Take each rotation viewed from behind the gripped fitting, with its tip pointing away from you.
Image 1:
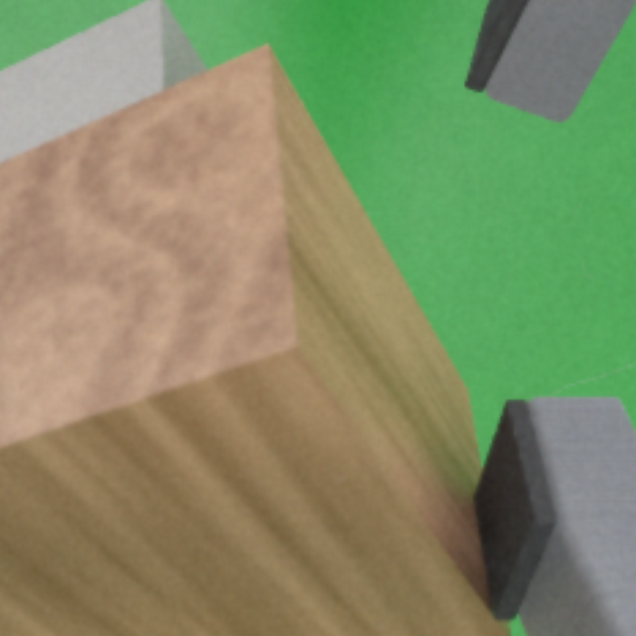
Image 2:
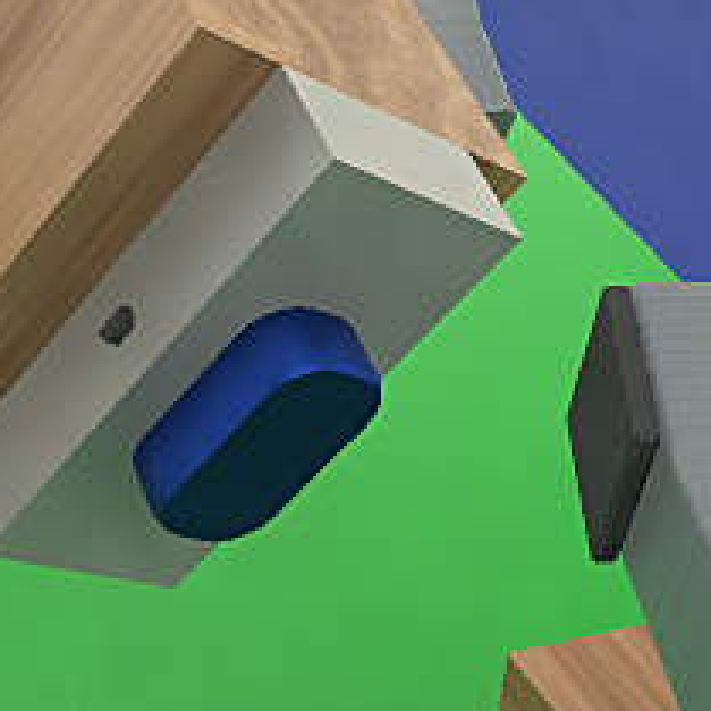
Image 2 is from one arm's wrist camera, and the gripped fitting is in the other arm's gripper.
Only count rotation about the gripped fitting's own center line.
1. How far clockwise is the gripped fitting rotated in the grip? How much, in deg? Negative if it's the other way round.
-30
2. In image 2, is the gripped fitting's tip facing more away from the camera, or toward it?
Toward
